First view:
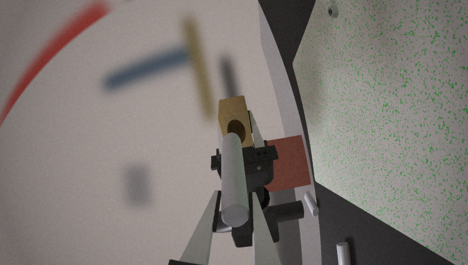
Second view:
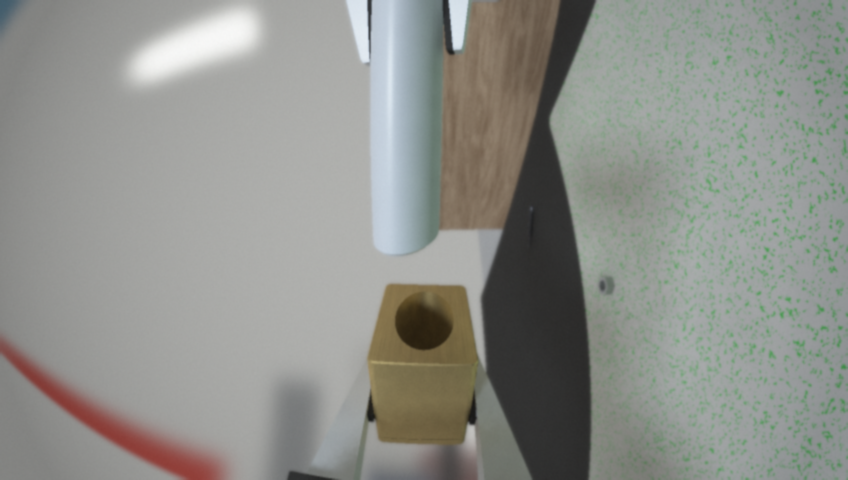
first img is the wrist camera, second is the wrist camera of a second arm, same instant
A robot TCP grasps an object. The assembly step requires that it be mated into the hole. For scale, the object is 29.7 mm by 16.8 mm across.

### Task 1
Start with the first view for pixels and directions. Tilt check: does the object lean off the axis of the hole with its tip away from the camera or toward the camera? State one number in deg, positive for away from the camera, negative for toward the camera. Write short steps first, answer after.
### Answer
Tip at (231, 145)
50 mm back along its center line: (234, 195)
If it were straight, that would be at (234, 195)
The difference has a component of 0.0 px toward the camera
At about 0.85 px/mm, that's 0.0 / 0.85 = 0.0 mm
Its tail end leans asin(0.0 / 50) = 0° that way
Answer: 0
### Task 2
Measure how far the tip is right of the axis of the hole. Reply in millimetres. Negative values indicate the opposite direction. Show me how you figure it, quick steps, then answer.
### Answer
Tip at (231, 145), hole at (236, 132)
Gap along the axis ≈ 23.8 mm
Pushed straight in, it lands at (230, 129)
Its miss has a component of 5.9 px left
Scale that way ≈ 1.04 px/mm
Offset = 5.9 / 1.04 = 5.7 mm
Answer: -5.7
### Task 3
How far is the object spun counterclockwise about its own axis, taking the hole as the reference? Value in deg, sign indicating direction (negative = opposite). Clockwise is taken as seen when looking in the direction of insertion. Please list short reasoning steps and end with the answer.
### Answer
Across its tip, its midline runs from (223, 145) to (239, 145)
Matched to the hole, that would run from (223, 147) to (239, 144)
So it's rolled about 12° clockwise
Answer: -12
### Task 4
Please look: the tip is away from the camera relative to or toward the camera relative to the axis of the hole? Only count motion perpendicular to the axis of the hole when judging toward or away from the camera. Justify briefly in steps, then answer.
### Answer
The first view: tip at (231, 145), hole at (236, 132)
The second view: tip at (407, 237), hole at (424, 317)
Let g be the gap along the axis, d the offset away from the first view's camera, and s the offset to the right in the first view
s ≈ -5.7 mm
In the first view it looks 10.7 mm out along the axis: 0.59 g + 0.81 d + 0.02 s = 10.7
In the second view it looks 22.1 mm out along the axis: 0.82 g - 0.57 d - 0.08 s = 22.1
Solving: g = 23.7 mm, d = -3.9 mm
Answer: Toward
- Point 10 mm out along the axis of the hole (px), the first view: (237, 138)
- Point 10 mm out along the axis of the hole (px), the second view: (425, 288)
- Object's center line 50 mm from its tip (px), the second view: (409, 52)
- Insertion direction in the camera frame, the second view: [-0.01, 0.93, 0.36]
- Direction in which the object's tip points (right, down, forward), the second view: [-0.01, 0.93, 0.36]
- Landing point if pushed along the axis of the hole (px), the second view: (408, 308)
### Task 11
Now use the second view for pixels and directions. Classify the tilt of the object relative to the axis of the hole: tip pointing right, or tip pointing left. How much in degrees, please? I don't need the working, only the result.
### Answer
0°
